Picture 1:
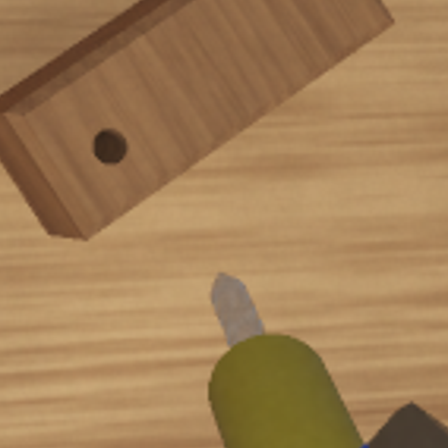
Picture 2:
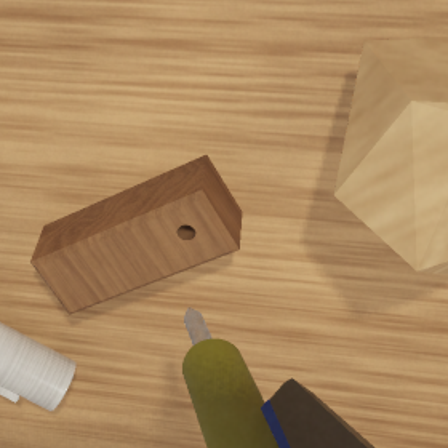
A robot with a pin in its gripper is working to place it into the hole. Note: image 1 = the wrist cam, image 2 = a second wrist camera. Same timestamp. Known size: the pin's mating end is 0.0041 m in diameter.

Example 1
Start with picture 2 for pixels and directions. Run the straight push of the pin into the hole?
No. Tilt the pin's rear end 11° to the left and 19° further from the camera, pivoting on its tip. Move the pin 3.3 mm to the left and 14.6 mm further from the camera. Then slide it straight in.
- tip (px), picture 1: (220, 273)
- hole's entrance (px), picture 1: (110, 146)
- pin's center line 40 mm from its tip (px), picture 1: (288, 435)
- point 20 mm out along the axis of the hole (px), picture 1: (159, 145)
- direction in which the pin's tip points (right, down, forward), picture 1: [-0.01, -0.27, 0.96]
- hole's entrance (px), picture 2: (186, 232)
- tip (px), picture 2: (189, 308)
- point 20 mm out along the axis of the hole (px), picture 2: (179, 276)
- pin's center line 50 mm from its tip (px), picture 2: (233, 416)
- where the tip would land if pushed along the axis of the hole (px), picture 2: (205, 188)
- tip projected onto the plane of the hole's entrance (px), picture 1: (84, 252)

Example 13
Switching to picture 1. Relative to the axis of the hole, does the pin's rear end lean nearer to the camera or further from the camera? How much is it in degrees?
nearer, 11°

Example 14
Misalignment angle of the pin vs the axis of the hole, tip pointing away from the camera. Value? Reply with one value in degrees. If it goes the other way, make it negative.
11
